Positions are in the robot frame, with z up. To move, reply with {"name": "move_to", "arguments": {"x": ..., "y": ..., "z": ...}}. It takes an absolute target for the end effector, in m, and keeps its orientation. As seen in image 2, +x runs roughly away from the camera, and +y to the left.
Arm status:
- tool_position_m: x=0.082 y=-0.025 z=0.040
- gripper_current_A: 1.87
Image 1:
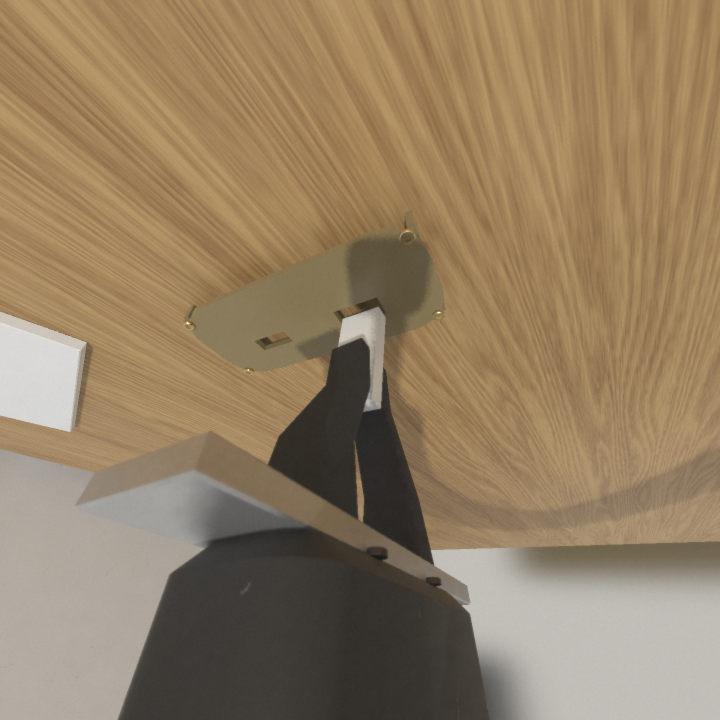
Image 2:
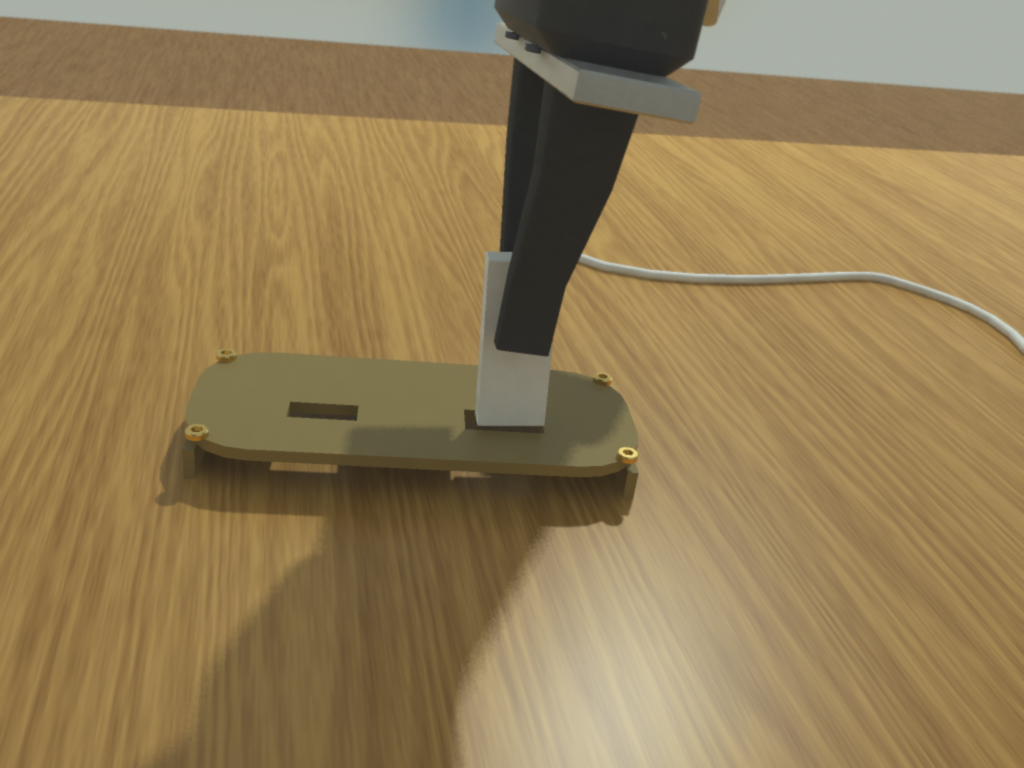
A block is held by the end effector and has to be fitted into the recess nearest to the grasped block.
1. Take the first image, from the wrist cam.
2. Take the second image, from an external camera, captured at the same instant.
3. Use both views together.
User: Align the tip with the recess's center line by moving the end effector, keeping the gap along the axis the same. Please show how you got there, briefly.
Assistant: Now at x=0.082 y=-0.025 z=0.040
Move by x=0.002 y=0.001 z=0.000
x: 0.082 + 0.002 = 0.084
y: -0.025 + 0.001 = -0.024
z: 0.040 + 0.000 = 0.040
Answer: {"name": "move_to", "arguments": {"x": 0.084, "y": -0.024, "z": 0.040}}
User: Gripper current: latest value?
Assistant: 1.87 A
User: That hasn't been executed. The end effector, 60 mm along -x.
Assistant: {"name": "move_to", "arguments": {"x": 0.022, "y": -0.025, "z": 0.040}}
